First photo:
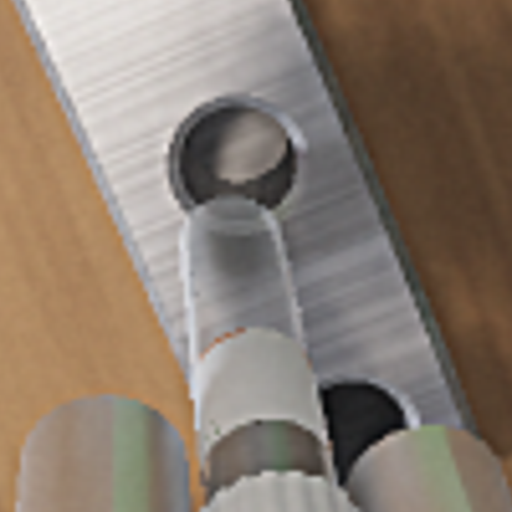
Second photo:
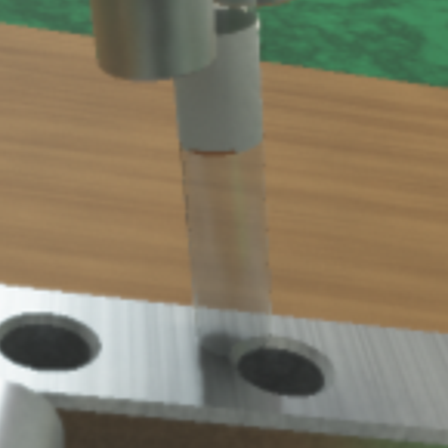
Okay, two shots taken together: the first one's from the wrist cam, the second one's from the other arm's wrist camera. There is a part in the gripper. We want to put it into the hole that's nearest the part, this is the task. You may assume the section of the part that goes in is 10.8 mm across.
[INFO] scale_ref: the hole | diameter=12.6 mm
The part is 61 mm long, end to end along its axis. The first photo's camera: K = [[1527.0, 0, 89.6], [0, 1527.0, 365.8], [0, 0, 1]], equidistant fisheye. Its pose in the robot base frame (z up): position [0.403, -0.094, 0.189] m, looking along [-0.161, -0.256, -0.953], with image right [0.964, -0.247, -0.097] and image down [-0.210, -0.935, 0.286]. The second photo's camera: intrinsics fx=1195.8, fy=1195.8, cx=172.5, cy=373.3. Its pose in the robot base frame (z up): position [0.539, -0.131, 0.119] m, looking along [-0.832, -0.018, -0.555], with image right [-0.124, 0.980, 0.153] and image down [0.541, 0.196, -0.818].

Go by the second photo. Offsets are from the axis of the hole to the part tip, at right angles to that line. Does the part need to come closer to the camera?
Yes.

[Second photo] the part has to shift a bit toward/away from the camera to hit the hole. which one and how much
toward, 2 mm

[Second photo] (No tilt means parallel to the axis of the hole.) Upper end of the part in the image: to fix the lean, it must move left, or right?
right

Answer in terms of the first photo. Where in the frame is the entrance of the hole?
[237, 165]

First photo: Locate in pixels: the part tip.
[230, 239]

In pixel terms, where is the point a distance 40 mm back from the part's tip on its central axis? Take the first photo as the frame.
[262, 442]

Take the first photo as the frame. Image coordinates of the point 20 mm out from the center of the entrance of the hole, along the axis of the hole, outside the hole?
[237, 199]

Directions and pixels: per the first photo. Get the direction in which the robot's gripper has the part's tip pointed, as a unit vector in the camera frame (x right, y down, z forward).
[0.01, -0.50, 0.87]

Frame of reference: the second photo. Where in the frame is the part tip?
[234, 337]

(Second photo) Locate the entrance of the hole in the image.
[282, 365]

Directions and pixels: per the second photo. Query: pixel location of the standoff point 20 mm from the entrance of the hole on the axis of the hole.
[314, 239]

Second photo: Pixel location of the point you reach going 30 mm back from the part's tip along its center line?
[221, 139]

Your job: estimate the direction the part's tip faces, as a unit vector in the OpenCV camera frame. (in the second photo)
[0.09, 0.83, 0.55]

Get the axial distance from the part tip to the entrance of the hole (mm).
1 mm

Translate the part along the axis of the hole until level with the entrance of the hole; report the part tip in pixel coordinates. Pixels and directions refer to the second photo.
[233, 345]

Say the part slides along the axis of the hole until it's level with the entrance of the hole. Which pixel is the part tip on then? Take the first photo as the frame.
[230, 236]

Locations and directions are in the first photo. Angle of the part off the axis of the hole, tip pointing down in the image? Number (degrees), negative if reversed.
-13

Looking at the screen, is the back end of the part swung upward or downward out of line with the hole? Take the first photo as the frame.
downward
